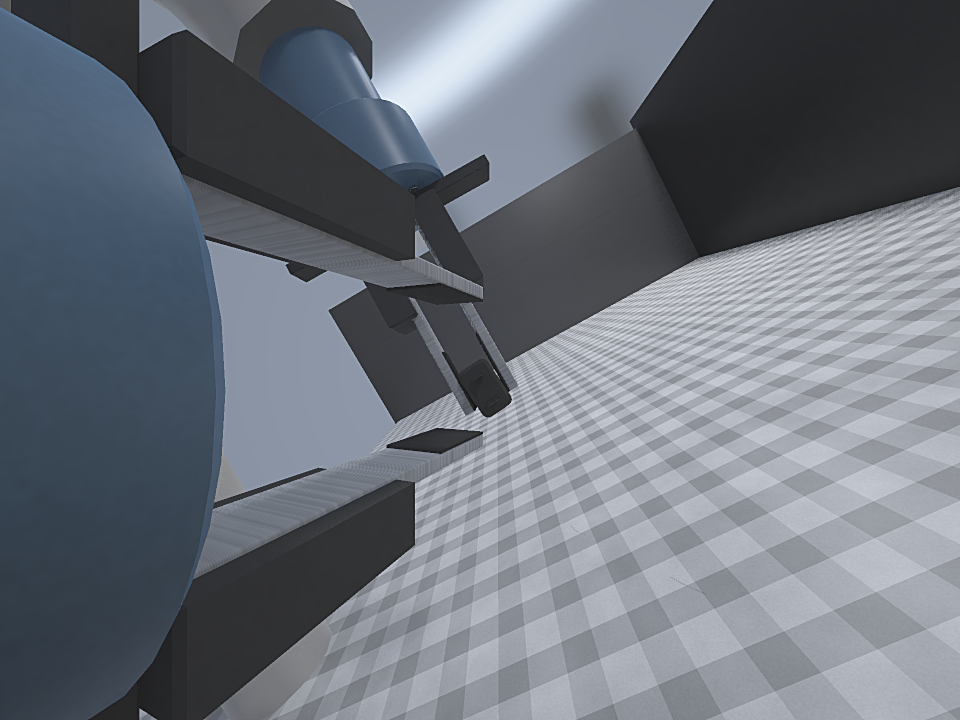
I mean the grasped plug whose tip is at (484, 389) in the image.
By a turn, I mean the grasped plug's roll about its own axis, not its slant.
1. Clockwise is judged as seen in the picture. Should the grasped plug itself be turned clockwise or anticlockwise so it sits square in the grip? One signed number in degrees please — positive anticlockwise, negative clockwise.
-5
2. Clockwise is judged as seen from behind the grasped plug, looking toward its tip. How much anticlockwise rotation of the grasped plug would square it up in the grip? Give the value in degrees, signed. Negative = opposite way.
5
